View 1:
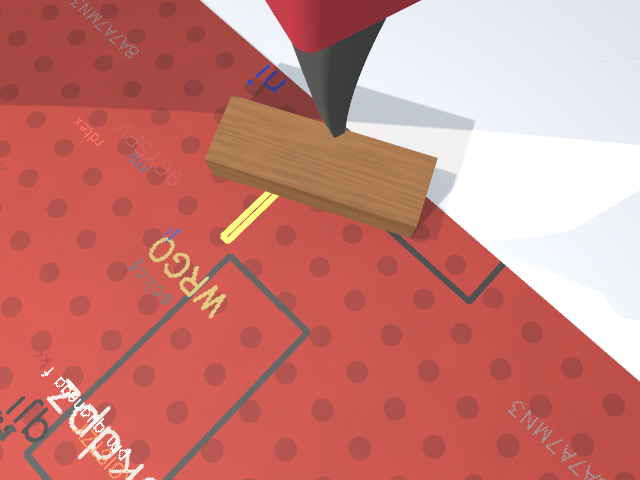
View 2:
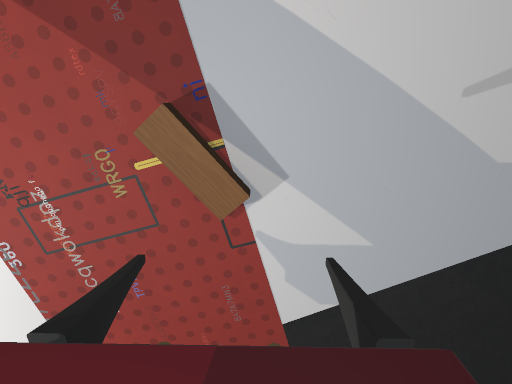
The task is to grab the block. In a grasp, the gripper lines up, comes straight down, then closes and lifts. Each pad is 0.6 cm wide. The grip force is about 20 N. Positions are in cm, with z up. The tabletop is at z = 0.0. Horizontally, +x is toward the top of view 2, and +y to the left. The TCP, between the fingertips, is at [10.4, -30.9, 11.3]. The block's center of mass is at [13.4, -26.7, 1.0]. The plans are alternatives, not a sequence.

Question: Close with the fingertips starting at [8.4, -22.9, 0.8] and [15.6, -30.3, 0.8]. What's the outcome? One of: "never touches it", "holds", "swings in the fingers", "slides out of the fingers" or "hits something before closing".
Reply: holds

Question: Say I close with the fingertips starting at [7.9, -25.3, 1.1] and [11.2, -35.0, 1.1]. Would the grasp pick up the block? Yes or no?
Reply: No

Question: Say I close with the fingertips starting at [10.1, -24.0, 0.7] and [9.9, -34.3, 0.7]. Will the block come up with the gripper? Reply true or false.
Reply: false
